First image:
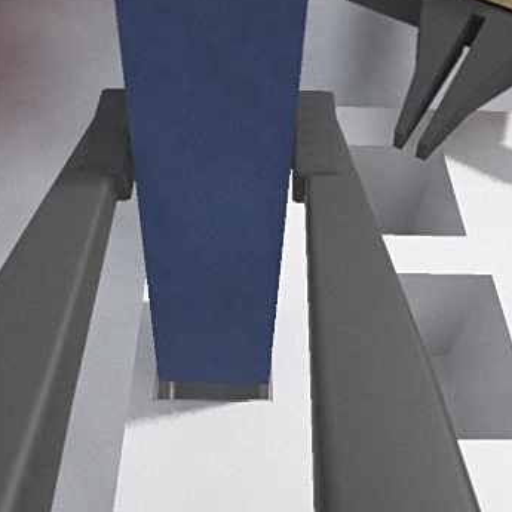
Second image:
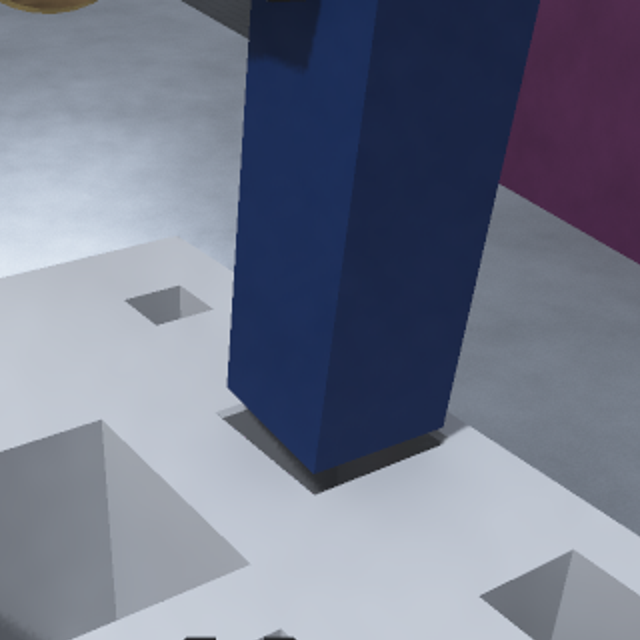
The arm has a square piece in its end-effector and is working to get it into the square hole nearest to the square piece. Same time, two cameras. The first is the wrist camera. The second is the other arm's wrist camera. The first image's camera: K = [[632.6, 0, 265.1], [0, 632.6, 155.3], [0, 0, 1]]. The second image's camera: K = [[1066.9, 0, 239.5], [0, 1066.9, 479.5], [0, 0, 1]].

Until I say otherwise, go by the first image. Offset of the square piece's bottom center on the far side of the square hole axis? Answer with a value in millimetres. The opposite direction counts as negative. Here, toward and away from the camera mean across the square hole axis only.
+1
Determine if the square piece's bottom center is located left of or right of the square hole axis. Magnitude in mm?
Right, 1 mm
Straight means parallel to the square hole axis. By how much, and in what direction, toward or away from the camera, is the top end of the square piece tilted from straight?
5° away from the camera
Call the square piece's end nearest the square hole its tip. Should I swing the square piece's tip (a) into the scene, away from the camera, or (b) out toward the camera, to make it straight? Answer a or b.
a
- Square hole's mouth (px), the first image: [215, 345]
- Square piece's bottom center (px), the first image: [217, 334]
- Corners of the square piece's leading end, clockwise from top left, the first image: [172, 290], [269, 294], [268, 384], [158, 380]
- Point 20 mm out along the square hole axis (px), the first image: [214, 307]
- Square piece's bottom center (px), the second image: [333, 407]
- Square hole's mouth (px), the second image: [331, 426]
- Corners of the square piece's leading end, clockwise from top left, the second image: [226, 387], [350, 349], [443, 427], [313, 474]
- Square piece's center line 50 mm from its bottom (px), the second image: [373, 129]
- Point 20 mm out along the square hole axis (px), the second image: [339, 325]
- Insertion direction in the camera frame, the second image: [-0.01, 0.82, 0.58]
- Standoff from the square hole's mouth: 5 mm
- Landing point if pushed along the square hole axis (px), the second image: [331, 429]
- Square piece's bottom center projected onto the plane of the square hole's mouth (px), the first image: [217, 343]
